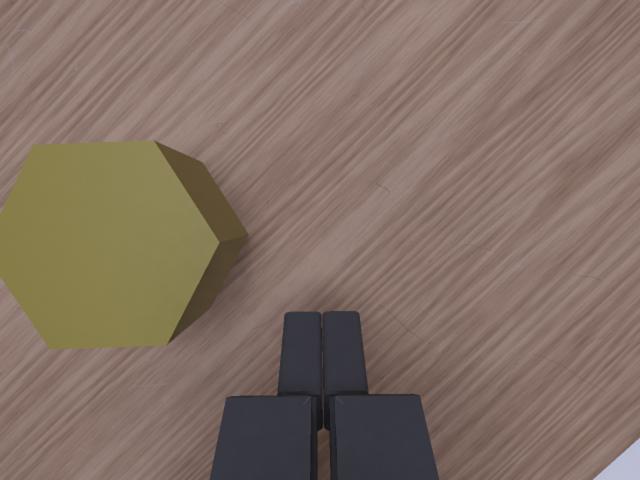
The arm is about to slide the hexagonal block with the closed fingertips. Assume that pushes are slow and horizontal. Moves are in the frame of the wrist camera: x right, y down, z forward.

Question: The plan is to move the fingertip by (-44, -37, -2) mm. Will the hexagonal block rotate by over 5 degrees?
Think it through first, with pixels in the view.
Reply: The push goes from (322, 330) to (165, 201).
In the view, it goes mostly left.
The center of mass is at (138, 241). Projected to the push's height, it's at (119, 243).
The push's line passes above the center of mass.
Pushing left, above the center of mass, turns it counterclockwise.
Answer: Yes.

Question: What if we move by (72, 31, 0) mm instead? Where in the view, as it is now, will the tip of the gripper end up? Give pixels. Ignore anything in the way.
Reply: (575, 438)
